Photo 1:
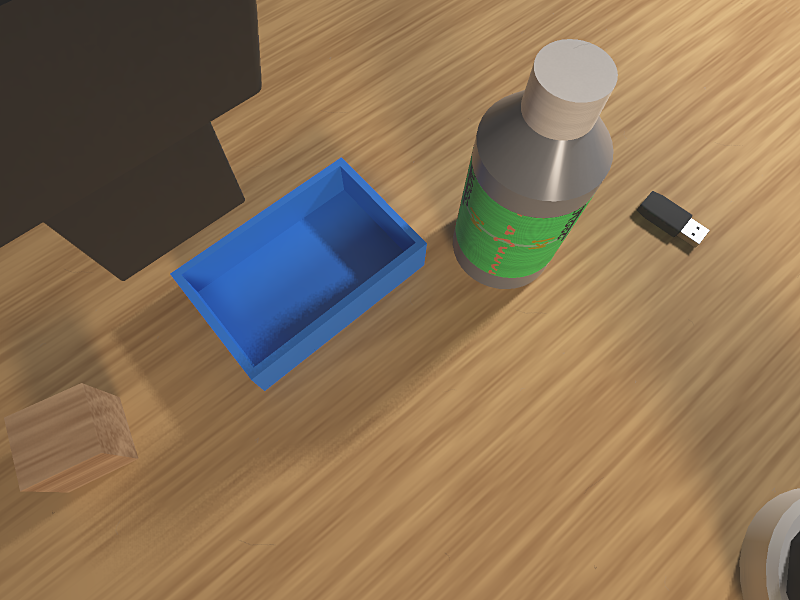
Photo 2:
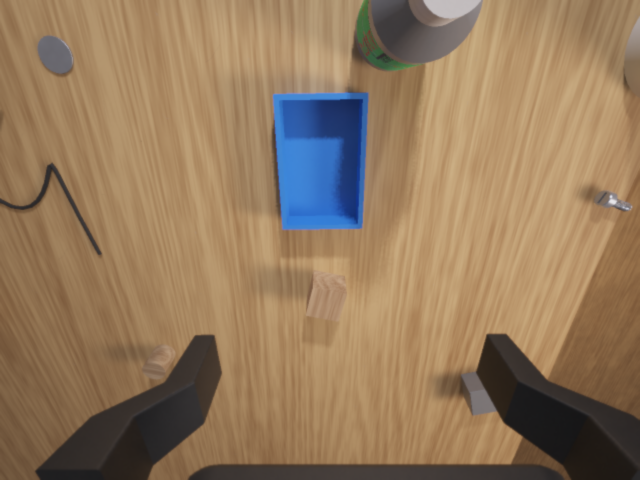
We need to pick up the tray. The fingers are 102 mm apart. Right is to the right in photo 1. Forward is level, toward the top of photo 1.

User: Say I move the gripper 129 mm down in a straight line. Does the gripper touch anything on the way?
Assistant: No.
